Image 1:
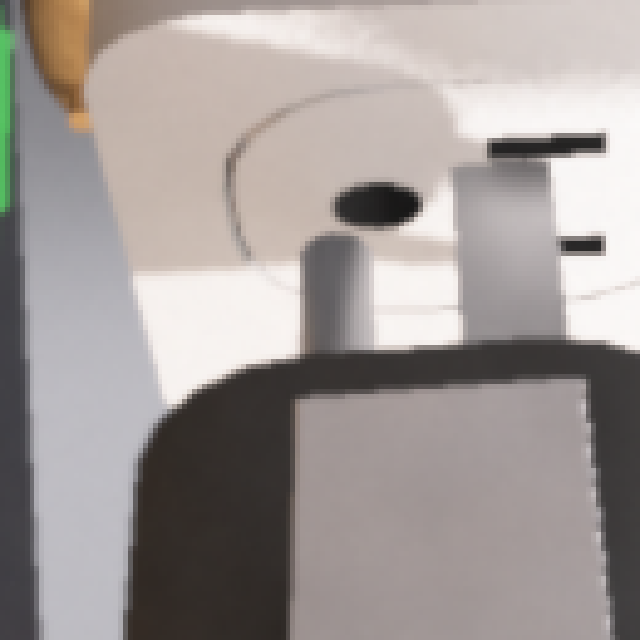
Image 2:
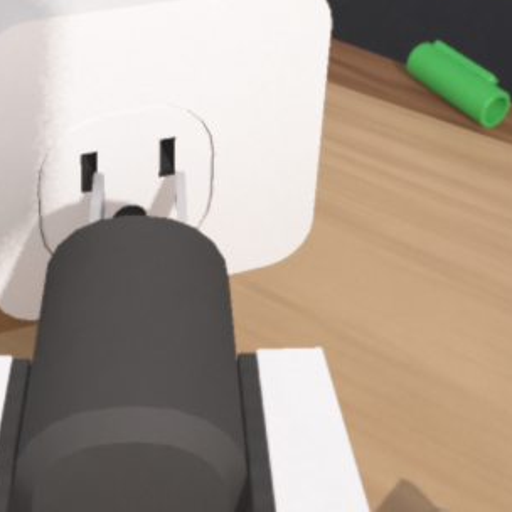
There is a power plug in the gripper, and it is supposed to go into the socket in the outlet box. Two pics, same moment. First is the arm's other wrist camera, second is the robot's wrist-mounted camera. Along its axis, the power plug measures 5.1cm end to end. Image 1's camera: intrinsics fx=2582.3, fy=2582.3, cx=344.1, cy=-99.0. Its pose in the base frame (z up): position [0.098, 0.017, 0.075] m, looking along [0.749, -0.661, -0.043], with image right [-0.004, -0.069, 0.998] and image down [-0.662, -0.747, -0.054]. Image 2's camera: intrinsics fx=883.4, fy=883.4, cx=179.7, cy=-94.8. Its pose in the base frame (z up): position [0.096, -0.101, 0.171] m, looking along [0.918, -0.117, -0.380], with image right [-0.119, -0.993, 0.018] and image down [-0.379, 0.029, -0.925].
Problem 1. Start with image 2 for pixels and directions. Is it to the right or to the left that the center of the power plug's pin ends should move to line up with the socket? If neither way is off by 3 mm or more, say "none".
none
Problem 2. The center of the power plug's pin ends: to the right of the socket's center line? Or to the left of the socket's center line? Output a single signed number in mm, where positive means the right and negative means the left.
0.5
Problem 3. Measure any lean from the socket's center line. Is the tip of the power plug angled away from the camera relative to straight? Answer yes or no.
yes
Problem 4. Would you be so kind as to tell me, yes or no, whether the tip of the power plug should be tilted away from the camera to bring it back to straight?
No
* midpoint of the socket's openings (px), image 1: (468,202)
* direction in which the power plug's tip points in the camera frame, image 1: [-0.01, -0.59, 0.81]
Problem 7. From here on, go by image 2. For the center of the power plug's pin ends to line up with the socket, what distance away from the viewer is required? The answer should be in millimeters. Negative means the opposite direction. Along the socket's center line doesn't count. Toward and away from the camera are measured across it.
-3.1
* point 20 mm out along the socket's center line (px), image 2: (165,283)
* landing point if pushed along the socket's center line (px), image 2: (137,202)
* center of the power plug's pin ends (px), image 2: (141,212)
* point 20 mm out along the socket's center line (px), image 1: (483,491)
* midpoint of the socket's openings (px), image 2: (128,190)
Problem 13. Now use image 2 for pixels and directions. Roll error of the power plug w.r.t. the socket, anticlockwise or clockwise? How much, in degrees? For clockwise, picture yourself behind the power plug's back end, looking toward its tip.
1.4° anticlockwise
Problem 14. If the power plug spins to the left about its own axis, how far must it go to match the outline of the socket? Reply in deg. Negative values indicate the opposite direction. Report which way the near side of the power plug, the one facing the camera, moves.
-1.4
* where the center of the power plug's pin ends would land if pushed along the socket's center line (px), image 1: (426,215)
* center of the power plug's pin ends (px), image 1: (427,247)
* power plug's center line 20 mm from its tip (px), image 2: (138,312)
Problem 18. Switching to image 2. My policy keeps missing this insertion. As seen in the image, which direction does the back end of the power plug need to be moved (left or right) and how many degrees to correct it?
Right, 15.8 degrees
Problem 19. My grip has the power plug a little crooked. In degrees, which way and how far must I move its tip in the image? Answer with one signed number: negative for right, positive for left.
15.8°
